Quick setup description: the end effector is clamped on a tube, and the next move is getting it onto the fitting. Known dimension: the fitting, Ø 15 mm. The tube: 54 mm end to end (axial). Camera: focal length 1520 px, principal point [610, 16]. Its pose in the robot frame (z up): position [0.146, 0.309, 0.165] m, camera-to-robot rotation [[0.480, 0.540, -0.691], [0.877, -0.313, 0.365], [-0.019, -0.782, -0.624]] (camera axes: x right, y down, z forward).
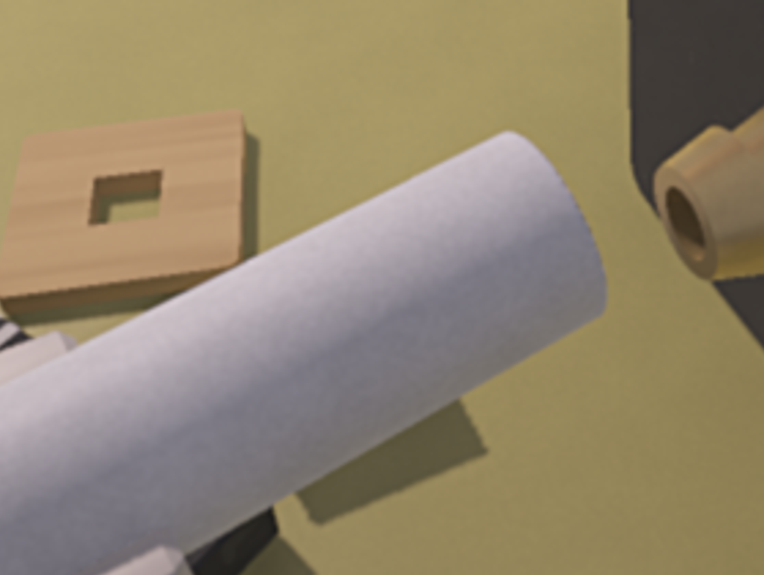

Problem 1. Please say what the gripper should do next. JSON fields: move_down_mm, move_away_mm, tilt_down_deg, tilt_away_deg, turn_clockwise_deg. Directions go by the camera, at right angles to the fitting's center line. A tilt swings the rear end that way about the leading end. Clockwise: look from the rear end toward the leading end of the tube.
{"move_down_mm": 4.7, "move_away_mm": -1.8, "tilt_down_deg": -6, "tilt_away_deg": 1, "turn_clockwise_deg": 0}

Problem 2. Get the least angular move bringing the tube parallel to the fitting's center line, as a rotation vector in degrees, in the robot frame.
[-3, 0, -5]

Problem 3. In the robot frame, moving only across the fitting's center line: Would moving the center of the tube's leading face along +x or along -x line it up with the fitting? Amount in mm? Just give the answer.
+x, 4.8 mm

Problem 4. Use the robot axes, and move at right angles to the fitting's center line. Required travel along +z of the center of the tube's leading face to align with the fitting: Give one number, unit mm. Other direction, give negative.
-1.7
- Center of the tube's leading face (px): [552, 223]
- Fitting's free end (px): [685, 223]
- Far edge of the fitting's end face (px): [665, 230]
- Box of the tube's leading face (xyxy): [498, 130, 609, 315]
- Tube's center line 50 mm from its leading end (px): [32, 503]
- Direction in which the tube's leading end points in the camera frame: [0.83, -0.40, 0.39]
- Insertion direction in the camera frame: [0.88, -0.31, 0.37]
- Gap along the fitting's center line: 11.7 mm
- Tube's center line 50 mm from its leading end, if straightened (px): [8, 444]
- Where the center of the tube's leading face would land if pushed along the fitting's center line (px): [660, 180]
